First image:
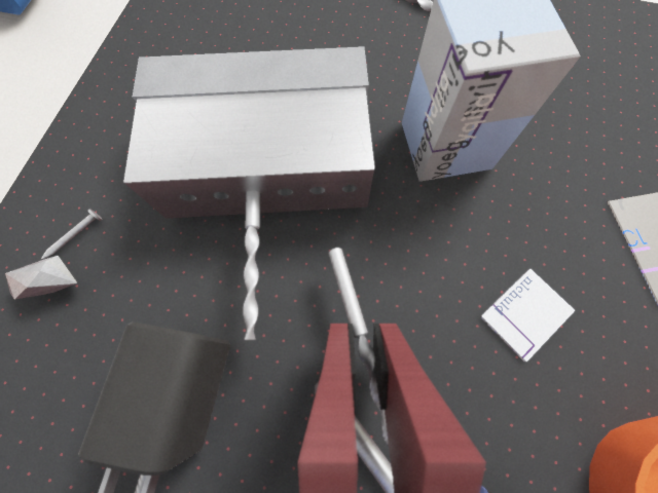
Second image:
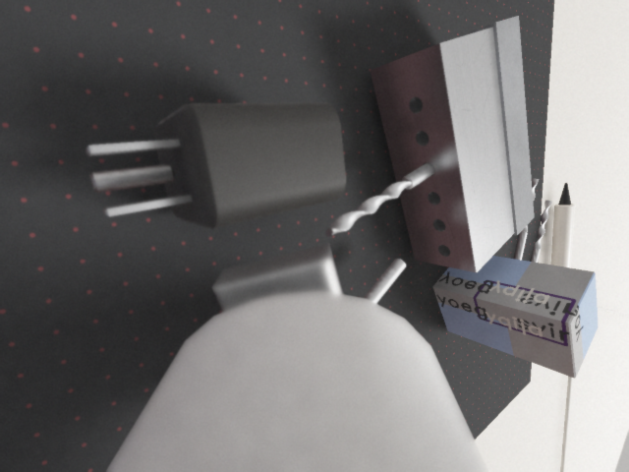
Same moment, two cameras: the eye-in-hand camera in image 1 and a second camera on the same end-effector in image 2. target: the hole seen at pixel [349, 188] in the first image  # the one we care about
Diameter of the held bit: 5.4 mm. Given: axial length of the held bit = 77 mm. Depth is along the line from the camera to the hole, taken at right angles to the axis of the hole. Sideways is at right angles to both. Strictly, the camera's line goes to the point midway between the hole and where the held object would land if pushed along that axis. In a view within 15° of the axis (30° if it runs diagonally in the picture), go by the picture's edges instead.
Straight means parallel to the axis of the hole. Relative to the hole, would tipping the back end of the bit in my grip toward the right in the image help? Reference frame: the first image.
No
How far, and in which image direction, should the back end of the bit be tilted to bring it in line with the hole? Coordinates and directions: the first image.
12.8° to the left
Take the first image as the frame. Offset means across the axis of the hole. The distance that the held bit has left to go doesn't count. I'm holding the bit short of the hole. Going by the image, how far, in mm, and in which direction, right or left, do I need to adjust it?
7.7 mm, right
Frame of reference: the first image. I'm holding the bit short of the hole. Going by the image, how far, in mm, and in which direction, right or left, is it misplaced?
7.7 mm, left
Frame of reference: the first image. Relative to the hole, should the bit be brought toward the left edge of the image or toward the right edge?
It should be brought toward the right edge.
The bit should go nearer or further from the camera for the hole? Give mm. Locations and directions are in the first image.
Nearer, 3.8 mm.
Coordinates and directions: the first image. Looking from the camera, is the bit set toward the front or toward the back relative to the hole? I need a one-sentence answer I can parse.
It is set toward the back.
